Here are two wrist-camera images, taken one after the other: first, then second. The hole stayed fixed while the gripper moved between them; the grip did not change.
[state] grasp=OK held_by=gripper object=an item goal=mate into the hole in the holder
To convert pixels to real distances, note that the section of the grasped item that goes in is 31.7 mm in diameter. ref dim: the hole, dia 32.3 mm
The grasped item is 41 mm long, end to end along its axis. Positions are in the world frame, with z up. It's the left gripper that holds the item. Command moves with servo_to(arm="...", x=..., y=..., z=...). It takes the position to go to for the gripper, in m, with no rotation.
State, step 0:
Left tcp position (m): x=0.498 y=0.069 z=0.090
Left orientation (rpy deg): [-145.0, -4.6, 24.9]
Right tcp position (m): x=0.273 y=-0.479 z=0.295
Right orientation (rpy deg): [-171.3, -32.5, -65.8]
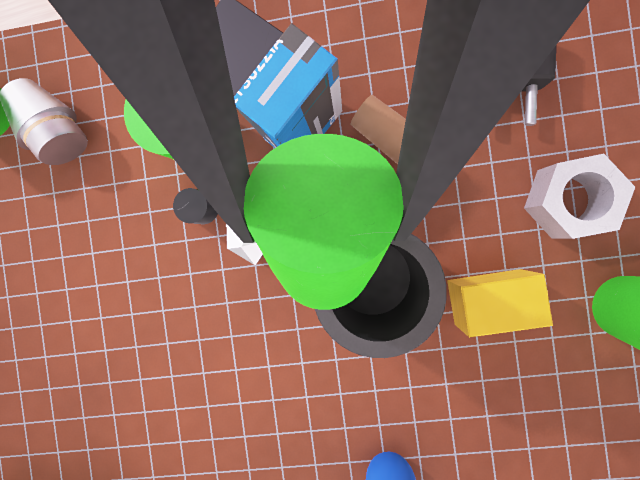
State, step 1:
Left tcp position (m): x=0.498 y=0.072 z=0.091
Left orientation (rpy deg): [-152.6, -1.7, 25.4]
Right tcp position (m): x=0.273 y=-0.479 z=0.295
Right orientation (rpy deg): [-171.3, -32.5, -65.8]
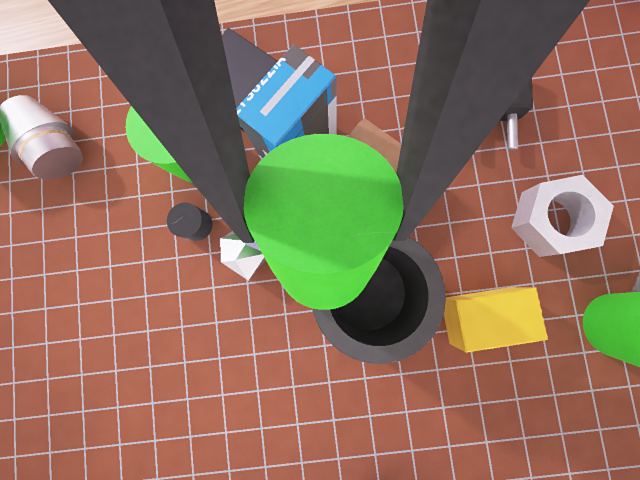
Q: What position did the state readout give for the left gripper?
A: x=0.498 y=0.072 z=0.091
